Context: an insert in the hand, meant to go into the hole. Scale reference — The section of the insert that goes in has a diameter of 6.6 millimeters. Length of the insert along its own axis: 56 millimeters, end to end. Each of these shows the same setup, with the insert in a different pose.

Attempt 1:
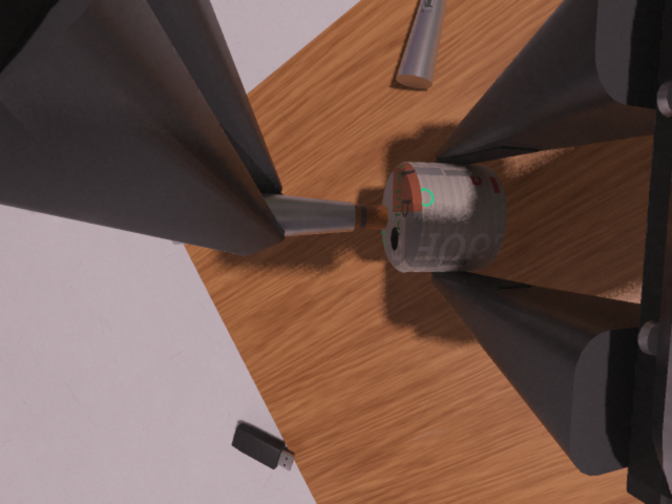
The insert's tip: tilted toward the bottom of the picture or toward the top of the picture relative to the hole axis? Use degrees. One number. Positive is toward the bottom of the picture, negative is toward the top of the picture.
0
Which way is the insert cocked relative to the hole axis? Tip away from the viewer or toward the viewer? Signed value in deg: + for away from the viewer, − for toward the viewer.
0
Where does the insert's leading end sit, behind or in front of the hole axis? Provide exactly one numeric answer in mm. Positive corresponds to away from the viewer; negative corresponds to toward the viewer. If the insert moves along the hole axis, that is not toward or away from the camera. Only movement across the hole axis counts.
-9
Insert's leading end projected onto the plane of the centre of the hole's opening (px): (404, 217)

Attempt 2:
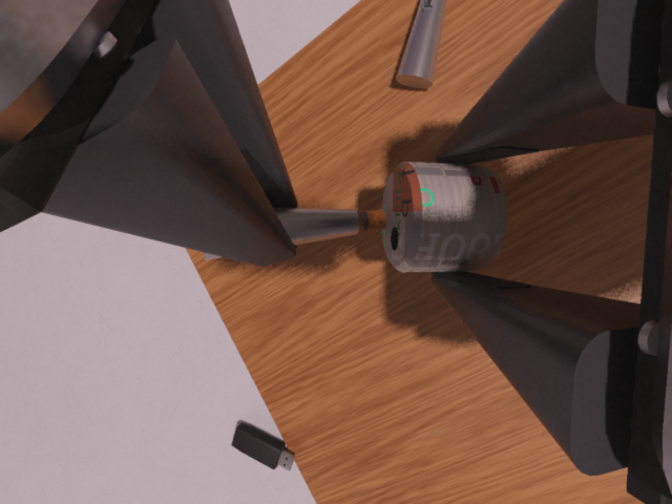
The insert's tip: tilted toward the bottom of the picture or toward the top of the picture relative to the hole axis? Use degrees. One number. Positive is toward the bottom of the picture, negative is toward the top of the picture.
-5
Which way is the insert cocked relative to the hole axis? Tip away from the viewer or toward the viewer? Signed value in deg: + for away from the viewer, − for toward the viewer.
4
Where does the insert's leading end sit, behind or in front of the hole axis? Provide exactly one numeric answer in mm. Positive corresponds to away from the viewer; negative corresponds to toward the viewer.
9
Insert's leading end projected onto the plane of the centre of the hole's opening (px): (386, 219)

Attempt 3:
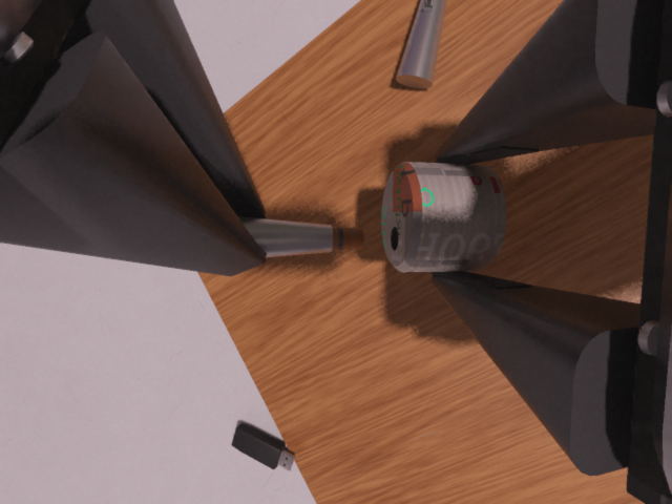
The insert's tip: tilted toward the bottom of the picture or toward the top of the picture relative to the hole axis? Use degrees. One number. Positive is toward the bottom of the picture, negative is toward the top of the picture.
0
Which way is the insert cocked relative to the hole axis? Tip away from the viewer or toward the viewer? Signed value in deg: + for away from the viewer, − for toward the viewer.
0
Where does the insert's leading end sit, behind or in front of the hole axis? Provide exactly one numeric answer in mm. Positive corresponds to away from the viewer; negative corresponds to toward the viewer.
0
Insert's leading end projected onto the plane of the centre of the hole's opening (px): (394, 238)

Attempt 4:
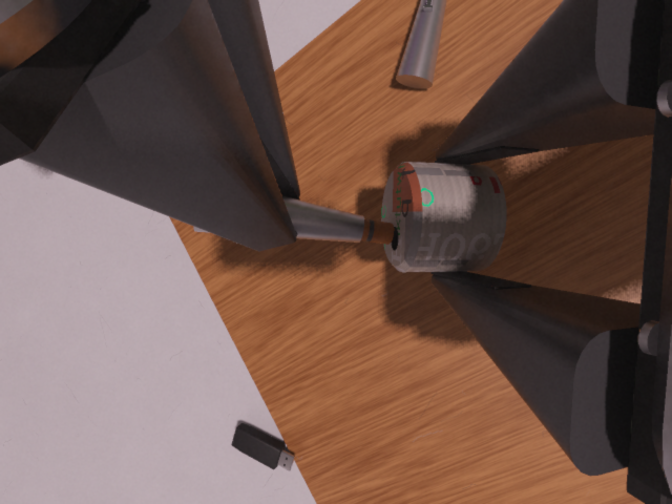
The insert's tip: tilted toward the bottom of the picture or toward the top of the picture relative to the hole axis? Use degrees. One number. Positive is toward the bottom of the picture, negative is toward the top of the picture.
8
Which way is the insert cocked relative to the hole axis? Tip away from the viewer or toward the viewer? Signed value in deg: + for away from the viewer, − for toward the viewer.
0
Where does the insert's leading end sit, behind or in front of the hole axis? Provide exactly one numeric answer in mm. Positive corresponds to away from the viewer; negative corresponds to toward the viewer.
-1
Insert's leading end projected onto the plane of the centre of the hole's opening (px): (395, 233)

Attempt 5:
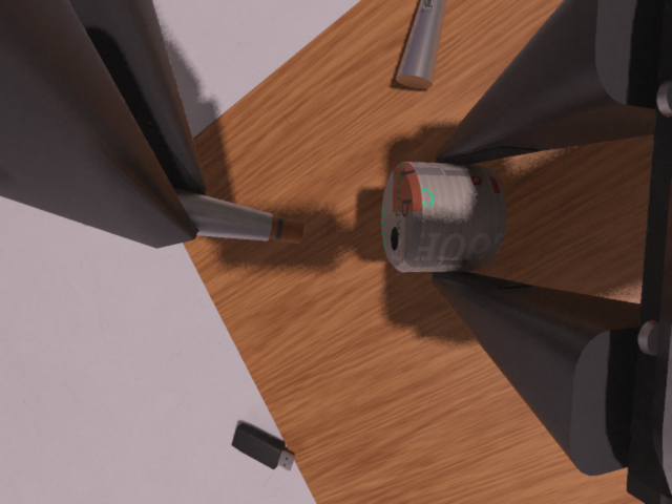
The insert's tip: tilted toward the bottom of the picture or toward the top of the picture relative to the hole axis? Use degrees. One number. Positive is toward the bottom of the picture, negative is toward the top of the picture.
9
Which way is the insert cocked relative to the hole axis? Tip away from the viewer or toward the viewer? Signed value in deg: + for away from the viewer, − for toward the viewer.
6
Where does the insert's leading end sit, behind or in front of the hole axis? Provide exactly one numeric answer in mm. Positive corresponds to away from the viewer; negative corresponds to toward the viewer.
1
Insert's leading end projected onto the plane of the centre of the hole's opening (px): (393, 233)

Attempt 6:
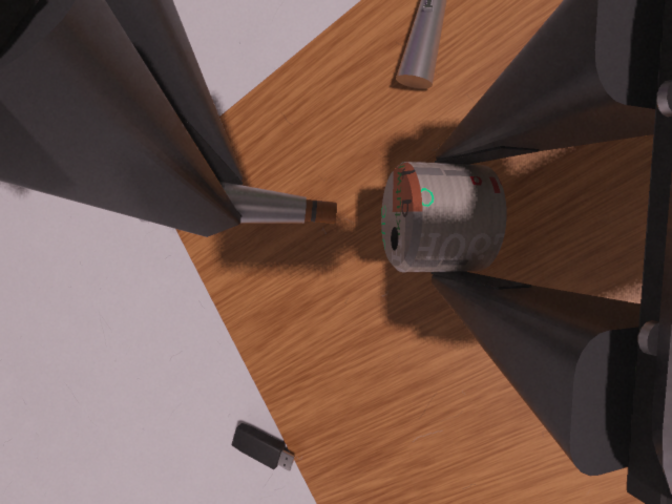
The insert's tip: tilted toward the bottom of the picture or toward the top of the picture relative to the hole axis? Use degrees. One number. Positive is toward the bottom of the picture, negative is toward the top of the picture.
4
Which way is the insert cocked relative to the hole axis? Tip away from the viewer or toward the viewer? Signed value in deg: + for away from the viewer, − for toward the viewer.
-3
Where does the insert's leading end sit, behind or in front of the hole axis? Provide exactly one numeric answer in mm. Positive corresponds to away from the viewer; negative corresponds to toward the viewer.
4
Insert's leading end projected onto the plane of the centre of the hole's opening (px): (390, 213)

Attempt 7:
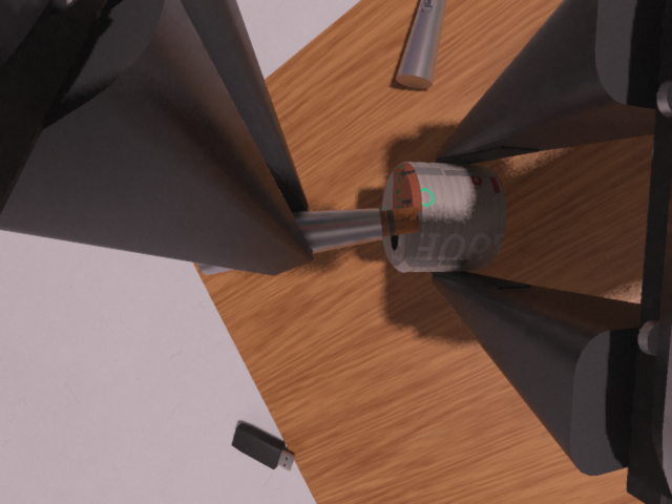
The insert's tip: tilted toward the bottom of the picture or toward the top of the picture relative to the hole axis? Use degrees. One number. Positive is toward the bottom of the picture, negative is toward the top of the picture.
-7
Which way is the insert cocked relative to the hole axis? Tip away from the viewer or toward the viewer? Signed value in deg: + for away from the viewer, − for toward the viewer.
-15
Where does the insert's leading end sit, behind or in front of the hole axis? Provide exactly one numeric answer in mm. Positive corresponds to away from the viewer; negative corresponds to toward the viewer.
-21
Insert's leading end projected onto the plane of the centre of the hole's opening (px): (421, 219)

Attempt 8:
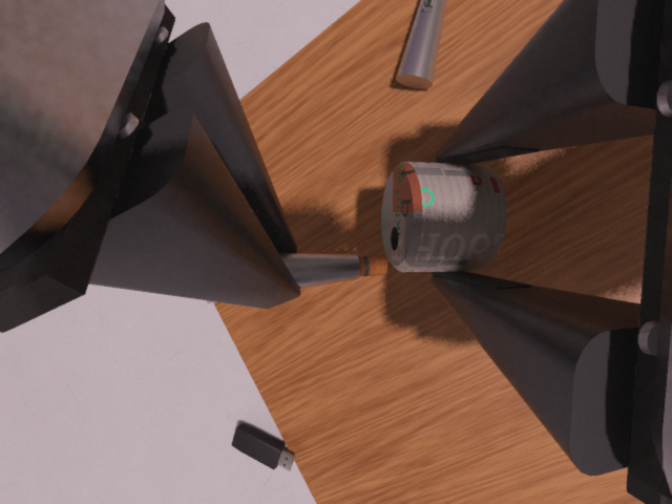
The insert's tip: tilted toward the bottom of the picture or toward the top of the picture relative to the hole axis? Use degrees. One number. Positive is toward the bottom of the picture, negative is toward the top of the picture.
-3
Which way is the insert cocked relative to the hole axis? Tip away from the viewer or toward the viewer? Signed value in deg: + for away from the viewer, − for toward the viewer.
1
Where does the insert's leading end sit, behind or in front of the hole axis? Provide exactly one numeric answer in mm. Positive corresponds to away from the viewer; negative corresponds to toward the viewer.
9
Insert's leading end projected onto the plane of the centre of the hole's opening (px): (385, 264)
